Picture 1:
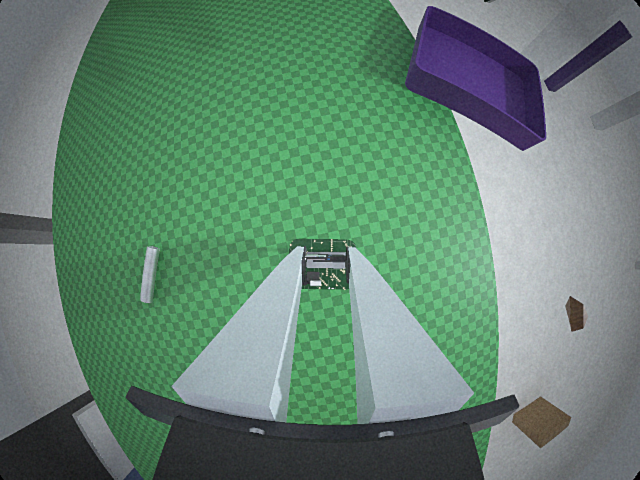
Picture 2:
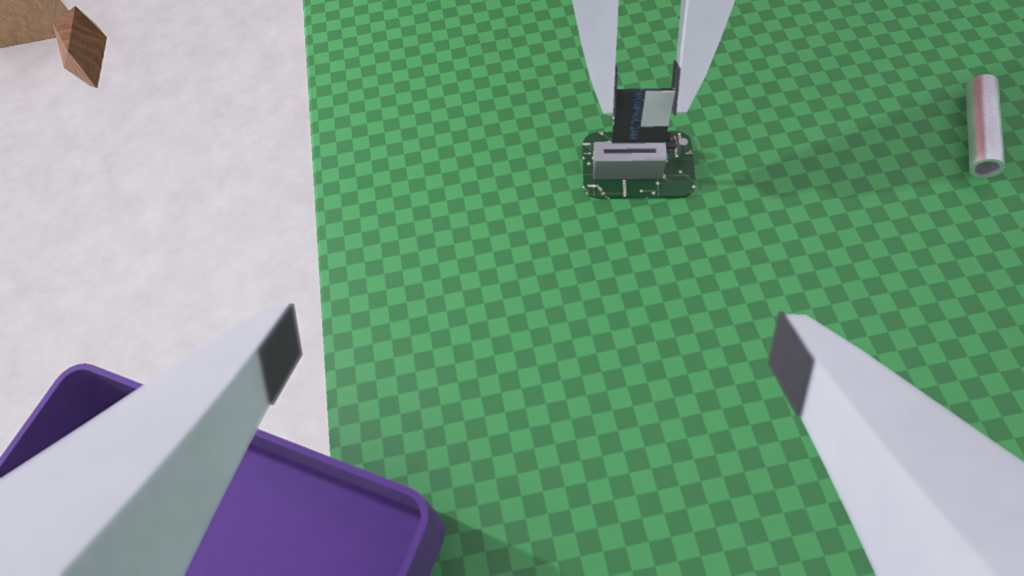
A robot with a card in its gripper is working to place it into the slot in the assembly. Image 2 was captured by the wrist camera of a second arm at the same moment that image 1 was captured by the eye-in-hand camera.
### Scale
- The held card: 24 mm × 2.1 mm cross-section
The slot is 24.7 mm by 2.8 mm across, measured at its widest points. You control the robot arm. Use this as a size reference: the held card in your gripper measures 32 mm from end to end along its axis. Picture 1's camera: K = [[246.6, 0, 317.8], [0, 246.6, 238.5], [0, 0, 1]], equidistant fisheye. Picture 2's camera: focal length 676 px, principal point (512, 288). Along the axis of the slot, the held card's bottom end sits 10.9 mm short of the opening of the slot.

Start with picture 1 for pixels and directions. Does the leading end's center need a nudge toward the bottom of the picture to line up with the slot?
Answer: Yes
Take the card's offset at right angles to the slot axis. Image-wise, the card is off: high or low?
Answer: High
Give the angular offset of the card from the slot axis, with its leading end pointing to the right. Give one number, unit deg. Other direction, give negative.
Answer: +1
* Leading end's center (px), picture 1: (326, 255)
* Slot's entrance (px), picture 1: (329, 260)
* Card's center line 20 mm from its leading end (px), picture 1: (325, 257)
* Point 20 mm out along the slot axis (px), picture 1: (330, 262)
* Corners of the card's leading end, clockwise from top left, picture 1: (308, 253), (343, 254), (343, 257), (308, 256)
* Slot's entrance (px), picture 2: (630, 150)
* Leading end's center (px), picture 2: (638, 141)
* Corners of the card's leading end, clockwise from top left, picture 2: (611, 140), (664, 139), (664, 143), (611, 143)
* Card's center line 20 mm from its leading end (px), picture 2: (642, 110)
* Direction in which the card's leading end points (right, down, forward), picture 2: [0.06, 0.48, 0.87]
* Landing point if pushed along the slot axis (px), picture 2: (636, 157)
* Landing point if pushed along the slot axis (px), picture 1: (325, 255)
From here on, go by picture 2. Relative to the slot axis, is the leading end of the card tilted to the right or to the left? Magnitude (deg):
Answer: 0°
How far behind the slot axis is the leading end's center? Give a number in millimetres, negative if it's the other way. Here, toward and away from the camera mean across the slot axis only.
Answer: -3.4
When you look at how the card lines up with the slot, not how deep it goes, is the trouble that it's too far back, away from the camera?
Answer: No
